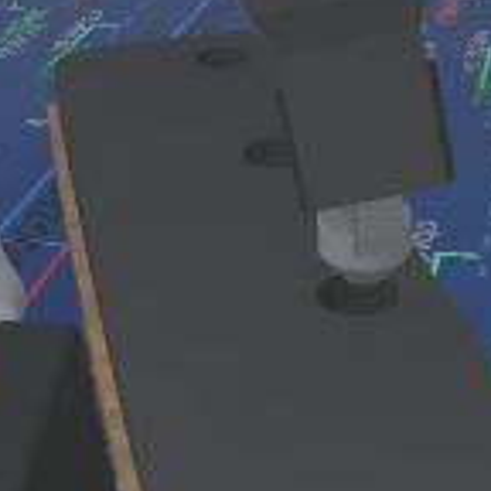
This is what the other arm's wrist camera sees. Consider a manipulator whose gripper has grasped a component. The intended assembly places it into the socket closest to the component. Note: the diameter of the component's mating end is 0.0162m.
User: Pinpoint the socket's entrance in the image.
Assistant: (357, 293)
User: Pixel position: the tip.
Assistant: (364, 275)
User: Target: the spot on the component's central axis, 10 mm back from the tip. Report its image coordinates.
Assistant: (364, 226)
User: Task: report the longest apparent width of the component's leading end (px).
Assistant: 38
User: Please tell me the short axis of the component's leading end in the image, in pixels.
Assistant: 19
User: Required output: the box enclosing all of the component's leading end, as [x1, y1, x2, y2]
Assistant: [345, 265, 383, 285]
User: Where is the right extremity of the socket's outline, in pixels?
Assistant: (400, 292)
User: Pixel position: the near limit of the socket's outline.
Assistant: (358, 316)
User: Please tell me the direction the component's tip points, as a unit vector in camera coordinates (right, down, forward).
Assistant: [-0.02, 0.87, 0.50]
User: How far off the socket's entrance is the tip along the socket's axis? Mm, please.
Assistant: 11.9 mm
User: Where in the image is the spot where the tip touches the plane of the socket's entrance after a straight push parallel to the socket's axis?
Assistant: (364, 331)
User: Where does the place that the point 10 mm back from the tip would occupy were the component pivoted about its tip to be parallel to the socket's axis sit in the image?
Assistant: (363, 226)
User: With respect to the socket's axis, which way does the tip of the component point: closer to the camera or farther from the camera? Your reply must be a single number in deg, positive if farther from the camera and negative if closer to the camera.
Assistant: 0
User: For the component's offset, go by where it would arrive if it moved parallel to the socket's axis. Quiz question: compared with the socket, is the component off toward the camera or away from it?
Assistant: Toward it
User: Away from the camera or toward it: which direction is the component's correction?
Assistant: Away from the camera.
